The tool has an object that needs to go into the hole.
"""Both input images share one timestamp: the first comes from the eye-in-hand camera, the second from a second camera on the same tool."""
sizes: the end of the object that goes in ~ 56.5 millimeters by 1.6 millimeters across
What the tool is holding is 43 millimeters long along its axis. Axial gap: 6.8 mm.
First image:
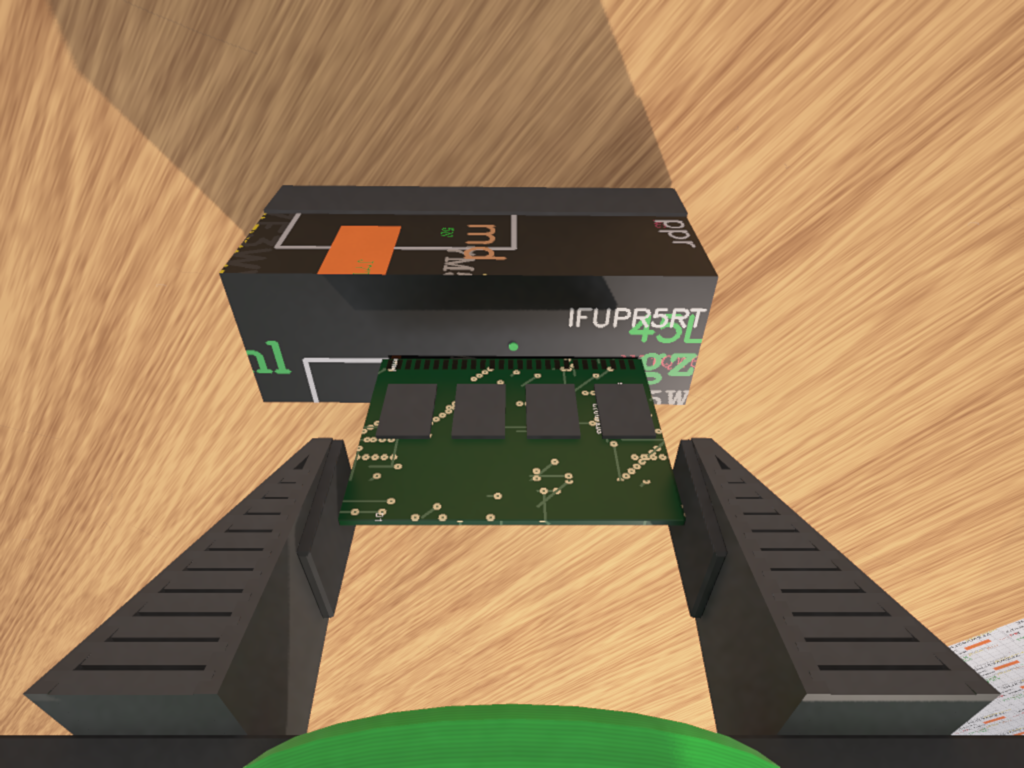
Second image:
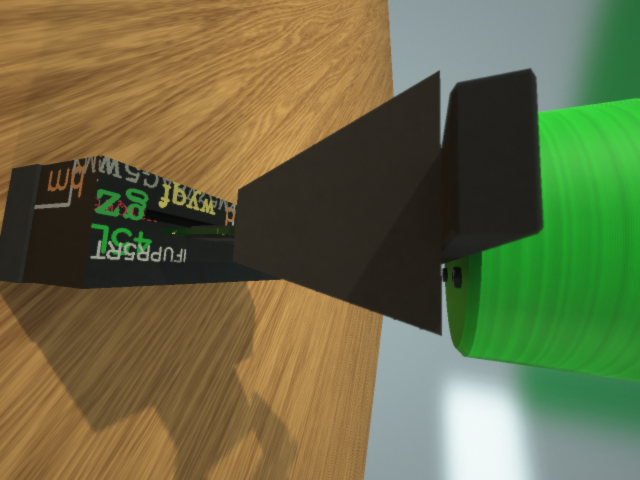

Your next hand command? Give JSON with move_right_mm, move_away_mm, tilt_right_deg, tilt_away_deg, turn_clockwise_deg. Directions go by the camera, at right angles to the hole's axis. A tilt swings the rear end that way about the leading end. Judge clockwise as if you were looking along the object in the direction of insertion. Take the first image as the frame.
{"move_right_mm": 0.3, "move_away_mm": 5.3, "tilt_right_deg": 0, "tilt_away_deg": 0, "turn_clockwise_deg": 0}
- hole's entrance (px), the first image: (513, 361)
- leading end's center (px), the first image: (511, 361)
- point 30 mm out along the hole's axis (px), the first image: (513, 455)
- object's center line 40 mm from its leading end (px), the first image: (512, 507)
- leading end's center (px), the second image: (225, 240)
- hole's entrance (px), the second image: (213, 228)
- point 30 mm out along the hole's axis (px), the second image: (275, 227)
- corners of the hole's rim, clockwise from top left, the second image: (145, 208), (254, 233), (254, 240), (144, 218)
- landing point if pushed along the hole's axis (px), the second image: (212, 240)
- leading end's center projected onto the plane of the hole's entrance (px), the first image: (511, 342)

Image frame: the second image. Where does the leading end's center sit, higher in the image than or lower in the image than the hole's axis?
lower
